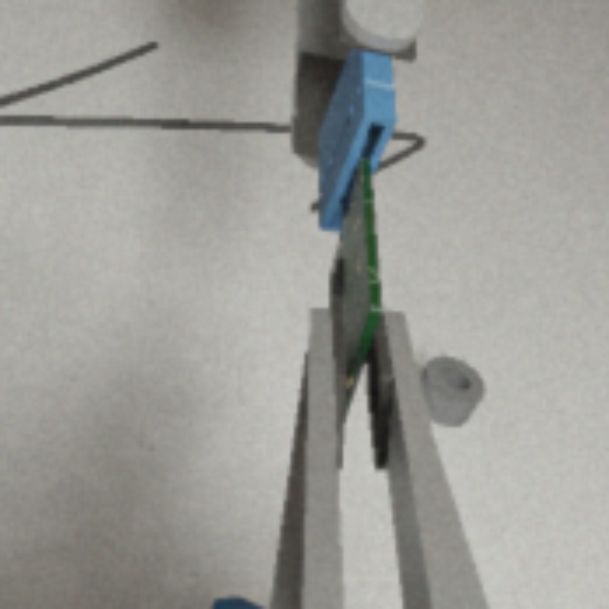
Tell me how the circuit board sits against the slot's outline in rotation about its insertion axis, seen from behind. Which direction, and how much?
Counterclockwise, 3 degrees

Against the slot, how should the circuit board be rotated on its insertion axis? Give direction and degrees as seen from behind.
Clockwise 3°

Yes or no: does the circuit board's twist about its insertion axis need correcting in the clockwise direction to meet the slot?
Yes

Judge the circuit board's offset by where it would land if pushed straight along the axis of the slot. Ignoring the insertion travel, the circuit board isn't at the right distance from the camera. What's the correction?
Bring it closer to the camera.

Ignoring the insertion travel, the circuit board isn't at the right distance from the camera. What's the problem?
It's too far from the camera.

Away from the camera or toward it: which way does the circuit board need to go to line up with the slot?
toward

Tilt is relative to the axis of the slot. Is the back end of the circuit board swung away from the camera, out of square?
No

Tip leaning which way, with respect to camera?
Away from the camera.

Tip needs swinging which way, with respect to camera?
Toward the camera.

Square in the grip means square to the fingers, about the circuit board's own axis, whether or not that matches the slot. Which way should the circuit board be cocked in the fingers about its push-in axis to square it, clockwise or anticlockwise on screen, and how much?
anticlockwise, 11°

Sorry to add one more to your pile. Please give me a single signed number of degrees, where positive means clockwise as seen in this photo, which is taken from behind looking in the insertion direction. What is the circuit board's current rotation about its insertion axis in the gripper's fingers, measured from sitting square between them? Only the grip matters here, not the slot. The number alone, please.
11

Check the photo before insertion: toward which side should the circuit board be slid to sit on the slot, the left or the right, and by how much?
The right, 1.3 mm

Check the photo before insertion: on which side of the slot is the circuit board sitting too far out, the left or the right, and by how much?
The left, 1.3 mm
